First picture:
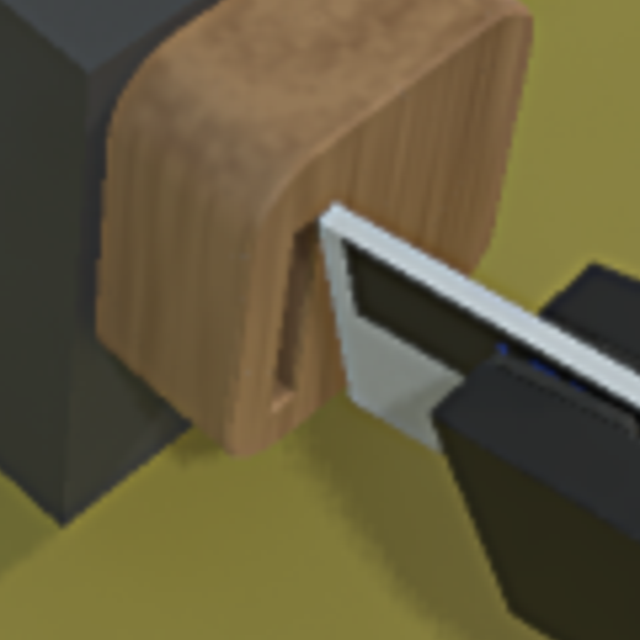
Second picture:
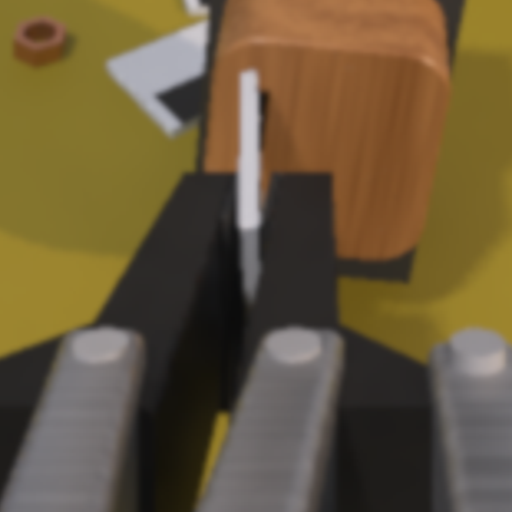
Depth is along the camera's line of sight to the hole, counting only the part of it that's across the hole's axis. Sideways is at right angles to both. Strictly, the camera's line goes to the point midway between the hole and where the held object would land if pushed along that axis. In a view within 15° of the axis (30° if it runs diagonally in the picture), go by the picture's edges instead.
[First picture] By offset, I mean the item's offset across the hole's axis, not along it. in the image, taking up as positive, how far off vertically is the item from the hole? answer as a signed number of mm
+3.2 mm
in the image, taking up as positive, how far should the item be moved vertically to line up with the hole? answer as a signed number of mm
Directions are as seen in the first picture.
-3.2 mm
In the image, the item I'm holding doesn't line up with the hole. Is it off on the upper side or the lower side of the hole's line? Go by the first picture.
upper
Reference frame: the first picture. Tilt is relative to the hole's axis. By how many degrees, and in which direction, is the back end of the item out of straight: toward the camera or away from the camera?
5°, toward the camera
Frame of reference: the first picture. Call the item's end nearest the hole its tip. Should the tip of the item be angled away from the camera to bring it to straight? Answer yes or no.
no
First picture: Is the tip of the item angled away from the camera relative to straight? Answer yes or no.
yes
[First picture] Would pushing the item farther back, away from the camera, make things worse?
No
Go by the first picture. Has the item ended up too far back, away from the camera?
No
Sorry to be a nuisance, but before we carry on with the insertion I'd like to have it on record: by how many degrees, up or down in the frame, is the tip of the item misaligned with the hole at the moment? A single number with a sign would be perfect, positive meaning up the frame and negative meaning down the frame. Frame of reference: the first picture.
-9°
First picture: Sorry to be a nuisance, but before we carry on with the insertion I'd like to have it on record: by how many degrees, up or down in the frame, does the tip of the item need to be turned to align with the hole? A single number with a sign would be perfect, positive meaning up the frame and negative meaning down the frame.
+9°
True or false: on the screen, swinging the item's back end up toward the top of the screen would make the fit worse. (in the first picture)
True
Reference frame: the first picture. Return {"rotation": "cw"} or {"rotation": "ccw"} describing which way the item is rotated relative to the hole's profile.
{"rotation": "ccw"}
